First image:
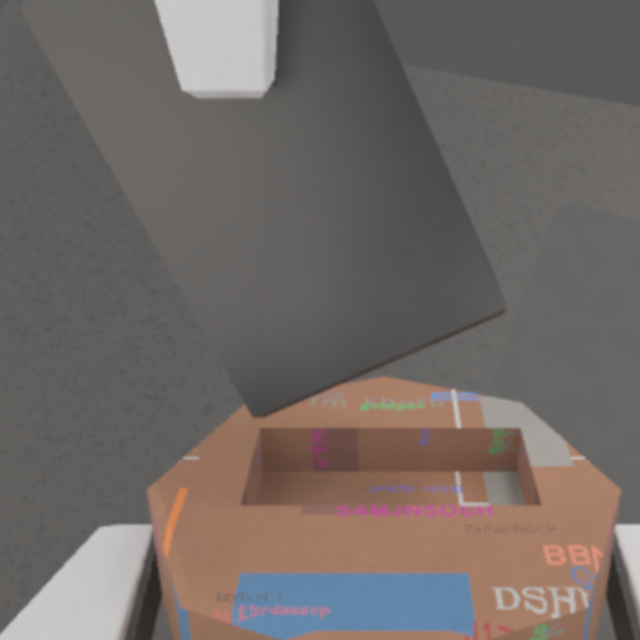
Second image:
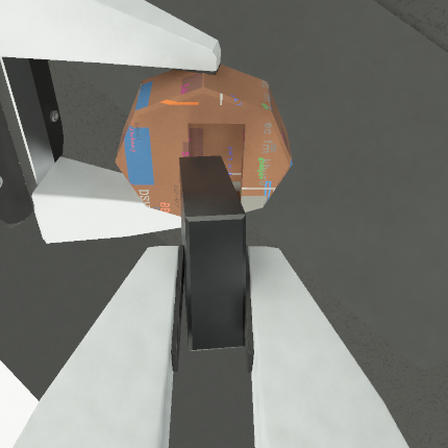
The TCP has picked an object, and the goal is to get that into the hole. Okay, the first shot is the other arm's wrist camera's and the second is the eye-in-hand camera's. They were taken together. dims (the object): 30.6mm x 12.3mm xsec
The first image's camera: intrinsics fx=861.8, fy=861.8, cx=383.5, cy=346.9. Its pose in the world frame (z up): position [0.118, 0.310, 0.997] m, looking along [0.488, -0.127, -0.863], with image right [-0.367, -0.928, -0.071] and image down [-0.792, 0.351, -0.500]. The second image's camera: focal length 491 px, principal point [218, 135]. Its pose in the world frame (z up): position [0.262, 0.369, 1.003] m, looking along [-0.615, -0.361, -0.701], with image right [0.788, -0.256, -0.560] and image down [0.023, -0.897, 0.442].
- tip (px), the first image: [381, 350]
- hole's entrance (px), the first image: [390, 463]
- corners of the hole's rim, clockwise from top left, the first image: [259, 427], [520, 427], [541, 505], [240, 505]
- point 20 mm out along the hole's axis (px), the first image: [391, 322]
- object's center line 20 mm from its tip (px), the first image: [302, 193]
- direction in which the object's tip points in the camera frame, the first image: [0.43, 0.85, 0.30]
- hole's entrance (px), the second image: [216, 167]
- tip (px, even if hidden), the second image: [200, 204]
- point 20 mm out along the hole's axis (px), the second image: [216, 211]
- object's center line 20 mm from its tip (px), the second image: [206, 230]
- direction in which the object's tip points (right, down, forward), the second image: [-0.10, -0.21, 0.97]
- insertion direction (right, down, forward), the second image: [0.00, -0.61, 0.79]
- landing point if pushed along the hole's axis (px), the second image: [202, 164]
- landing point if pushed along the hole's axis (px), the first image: [381, 484]
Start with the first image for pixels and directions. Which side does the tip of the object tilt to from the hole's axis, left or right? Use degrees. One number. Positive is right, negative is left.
25
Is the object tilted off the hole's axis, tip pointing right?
yes
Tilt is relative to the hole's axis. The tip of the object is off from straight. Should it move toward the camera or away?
away
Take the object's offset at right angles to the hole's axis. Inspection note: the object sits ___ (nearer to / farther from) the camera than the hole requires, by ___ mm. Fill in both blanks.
Nearer to, 4.6 mm
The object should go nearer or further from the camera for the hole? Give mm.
Further, 4.6 mm.
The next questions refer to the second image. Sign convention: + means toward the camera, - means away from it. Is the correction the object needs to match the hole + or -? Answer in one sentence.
The correction is -.
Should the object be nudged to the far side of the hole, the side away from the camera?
Yes
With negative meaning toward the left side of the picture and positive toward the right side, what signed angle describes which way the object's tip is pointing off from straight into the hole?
-5°
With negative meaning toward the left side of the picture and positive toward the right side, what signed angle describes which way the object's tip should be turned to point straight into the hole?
+5°
